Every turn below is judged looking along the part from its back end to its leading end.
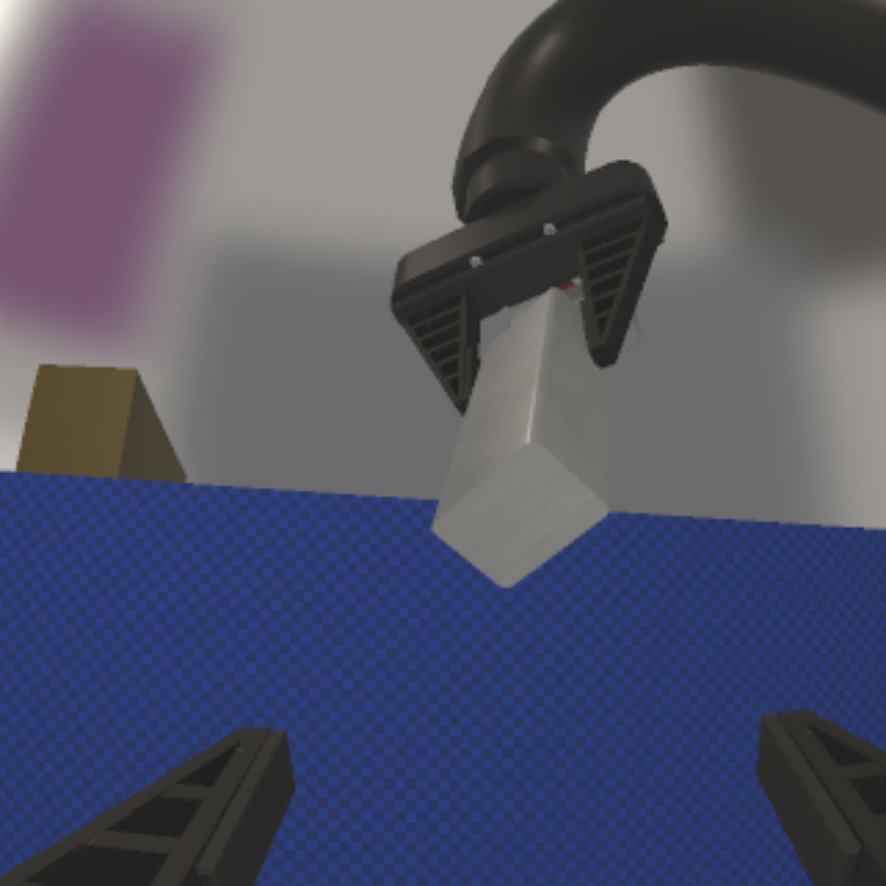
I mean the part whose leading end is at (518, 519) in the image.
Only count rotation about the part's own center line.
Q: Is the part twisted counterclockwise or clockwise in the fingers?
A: Clockwise
